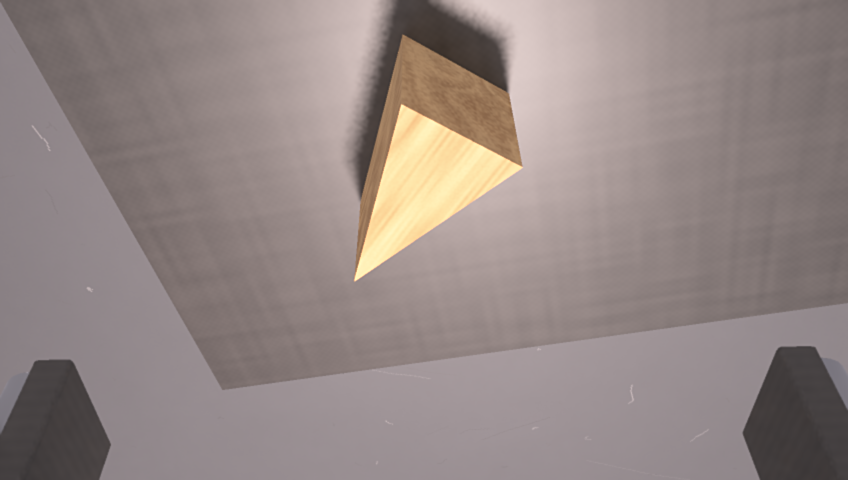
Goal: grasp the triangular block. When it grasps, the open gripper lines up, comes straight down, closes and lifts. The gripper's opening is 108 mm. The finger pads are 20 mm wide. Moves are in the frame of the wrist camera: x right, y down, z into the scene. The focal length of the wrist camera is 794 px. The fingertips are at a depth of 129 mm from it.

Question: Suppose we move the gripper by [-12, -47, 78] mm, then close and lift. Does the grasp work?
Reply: Yes
